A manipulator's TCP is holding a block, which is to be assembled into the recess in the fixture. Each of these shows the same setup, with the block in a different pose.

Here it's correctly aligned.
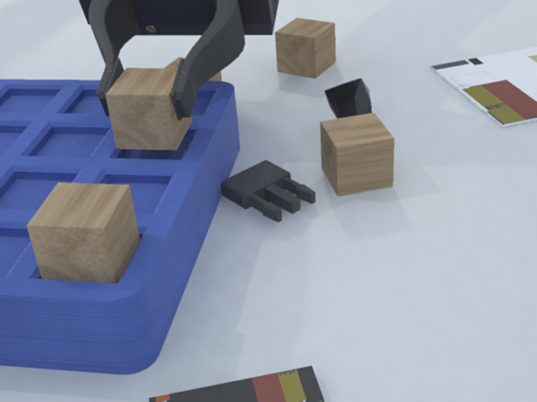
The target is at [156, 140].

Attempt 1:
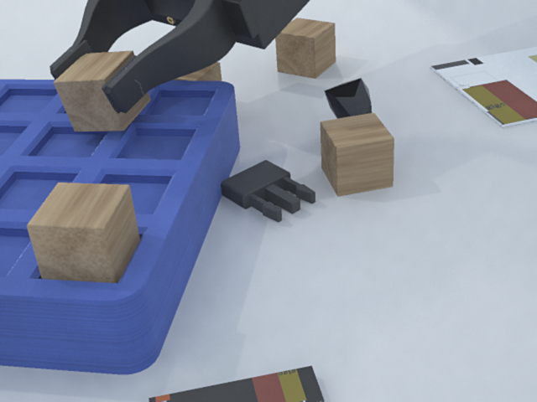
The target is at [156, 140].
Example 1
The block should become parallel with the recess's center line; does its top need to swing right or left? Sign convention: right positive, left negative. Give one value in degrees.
10
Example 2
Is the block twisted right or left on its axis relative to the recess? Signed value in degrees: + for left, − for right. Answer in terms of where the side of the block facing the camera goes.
11
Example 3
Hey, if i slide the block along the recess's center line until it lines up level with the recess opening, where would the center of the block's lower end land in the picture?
[114, 122]

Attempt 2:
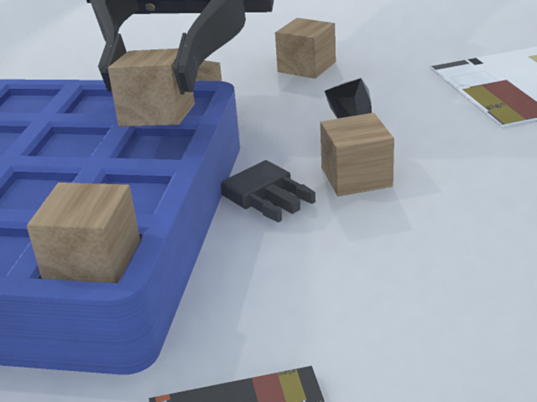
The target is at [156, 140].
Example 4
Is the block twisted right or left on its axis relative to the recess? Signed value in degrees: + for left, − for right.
-1
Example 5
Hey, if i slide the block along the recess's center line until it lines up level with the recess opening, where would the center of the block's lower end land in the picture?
[161, 136]

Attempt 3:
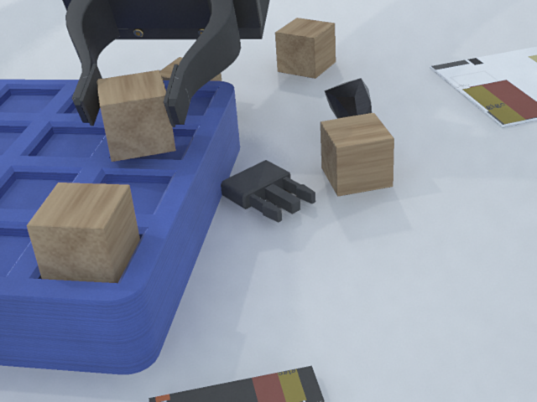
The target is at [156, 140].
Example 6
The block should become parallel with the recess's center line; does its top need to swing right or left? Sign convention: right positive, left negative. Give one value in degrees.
0
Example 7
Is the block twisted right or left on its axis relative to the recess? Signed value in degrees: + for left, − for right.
-23
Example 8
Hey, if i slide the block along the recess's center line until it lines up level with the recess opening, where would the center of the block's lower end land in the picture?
[142, 150]

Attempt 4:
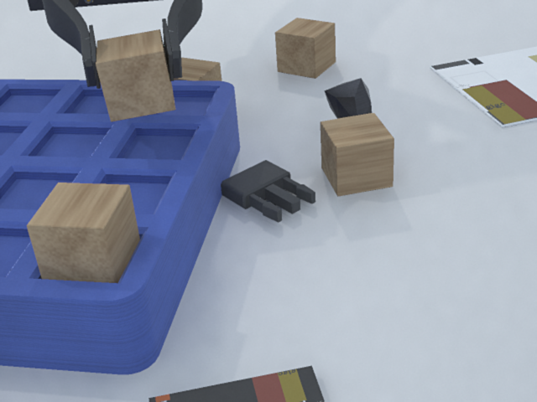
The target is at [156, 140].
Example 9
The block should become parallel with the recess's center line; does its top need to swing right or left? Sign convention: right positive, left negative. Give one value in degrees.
3
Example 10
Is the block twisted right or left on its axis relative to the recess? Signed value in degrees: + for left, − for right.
-19
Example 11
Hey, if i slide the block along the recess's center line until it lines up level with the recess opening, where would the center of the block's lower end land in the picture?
[149, 144]

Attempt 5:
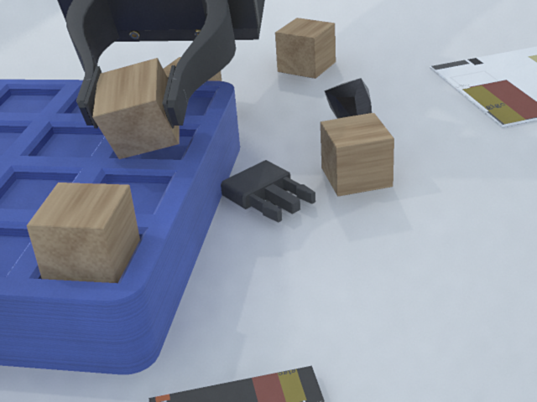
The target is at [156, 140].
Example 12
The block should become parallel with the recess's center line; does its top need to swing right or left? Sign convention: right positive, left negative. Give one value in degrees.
15
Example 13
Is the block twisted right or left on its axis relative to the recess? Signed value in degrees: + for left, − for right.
-11
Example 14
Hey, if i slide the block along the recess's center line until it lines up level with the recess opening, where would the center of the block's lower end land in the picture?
[152, 145]

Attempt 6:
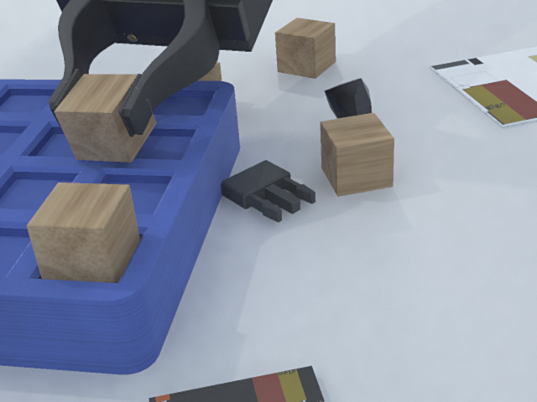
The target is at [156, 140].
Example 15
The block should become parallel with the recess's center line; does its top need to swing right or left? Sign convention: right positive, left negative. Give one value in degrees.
9
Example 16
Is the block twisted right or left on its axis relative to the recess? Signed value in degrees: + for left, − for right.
9
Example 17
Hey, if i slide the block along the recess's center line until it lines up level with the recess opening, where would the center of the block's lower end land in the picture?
[118, 149]

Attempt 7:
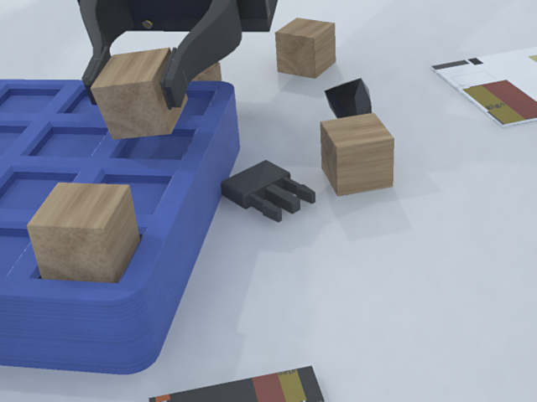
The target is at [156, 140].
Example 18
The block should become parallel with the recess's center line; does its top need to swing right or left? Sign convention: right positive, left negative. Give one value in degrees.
10
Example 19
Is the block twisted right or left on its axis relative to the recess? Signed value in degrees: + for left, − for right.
2
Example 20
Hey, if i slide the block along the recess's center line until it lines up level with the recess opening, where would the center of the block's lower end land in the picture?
[155, 143]
